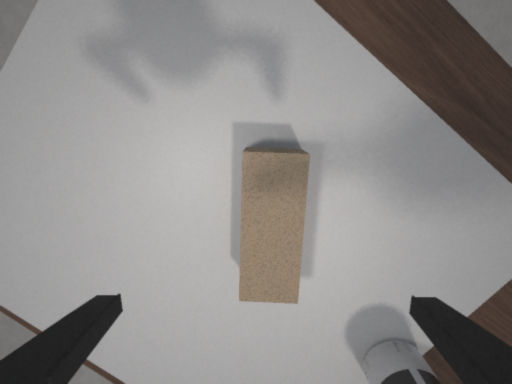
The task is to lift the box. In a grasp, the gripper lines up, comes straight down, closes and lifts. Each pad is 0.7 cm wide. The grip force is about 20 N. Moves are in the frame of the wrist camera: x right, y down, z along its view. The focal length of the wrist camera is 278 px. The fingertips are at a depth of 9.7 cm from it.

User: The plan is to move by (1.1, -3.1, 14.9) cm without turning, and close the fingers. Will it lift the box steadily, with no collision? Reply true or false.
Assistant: true

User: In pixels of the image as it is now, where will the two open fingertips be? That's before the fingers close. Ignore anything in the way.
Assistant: (215, 201) and (329, 201)

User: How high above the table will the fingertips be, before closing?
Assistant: 3.0 cm
